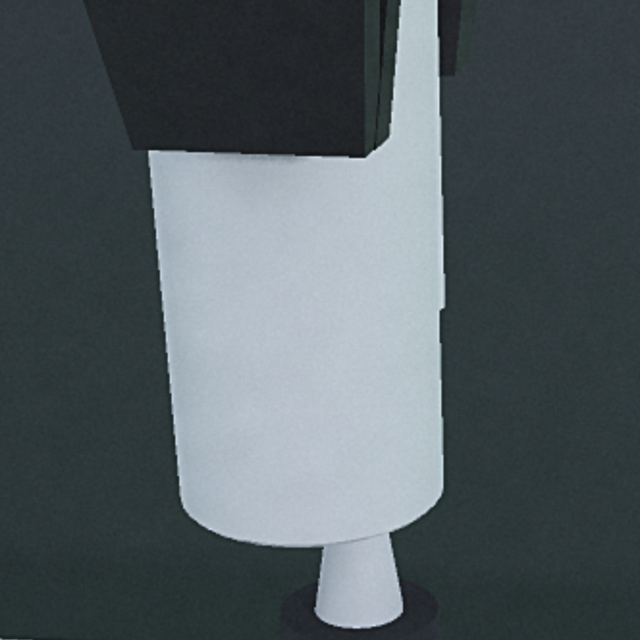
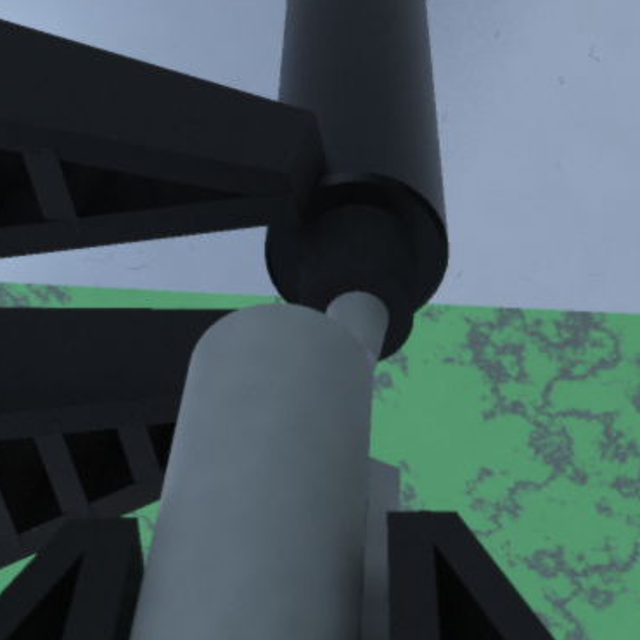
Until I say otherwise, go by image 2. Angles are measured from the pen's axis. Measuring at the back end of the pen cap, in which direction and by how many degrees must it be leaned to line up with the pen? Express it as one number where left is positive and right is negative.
-2°

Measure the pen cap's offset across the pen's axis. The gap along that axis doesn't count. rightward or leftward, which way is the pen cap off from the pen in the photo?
leftward

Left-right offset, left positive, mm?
5.9 mm
